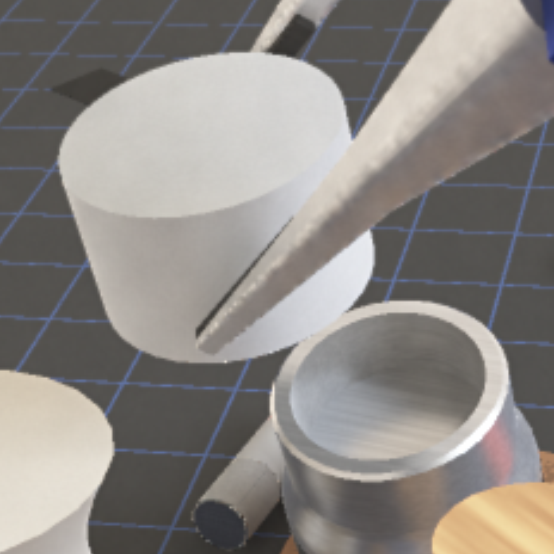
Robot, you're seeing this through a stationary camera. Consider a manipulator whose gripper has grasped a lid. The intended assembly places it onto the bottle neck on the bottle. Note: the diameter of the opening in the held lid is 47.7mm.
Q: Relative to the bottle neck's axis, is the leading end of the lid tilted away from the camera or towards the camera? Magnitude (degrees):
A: Towards, 7°
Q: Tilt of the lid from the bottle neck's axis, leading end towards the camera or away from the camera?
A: Towards
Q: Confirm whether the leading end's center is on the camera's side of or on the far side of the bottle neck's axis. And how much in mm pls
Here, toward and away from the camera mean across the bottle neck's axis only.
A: Far side, 10.2 mm
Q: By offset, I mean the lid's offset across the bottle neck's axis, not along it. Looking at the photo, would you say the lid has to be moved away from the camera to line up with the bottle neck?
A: No
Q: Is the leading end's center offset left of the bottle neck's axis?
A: Yes
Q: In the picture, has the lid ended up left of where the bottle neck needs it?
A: Yes
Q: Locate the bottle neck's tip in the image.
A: (387, 383)
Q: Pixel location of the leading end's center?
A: (239, 275)
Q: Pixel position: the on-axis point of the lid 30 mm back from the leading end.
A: (202, 138)
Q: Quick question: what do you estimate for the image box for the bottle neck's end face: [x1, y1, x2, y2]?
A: [274, 301, 502, 472]
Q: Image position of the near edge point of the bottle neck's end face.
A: (413, 467)
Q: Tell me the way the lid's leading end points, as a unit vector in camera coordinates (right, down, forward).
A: [0.16, 0.71, 0.68]
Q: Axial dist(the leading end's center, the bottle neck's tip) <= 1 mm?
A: No
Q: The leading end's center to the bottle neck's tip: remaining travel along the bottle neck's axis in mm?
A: 28.0 mm
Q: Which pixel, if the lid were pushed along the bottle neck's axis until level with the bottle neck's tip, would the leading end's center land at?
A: (271, 377)
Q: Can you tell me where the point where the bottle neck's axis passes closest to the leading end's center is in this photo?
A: (361, 280)
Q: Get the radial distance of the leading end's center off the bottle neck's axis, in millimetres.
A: 23.6 mm
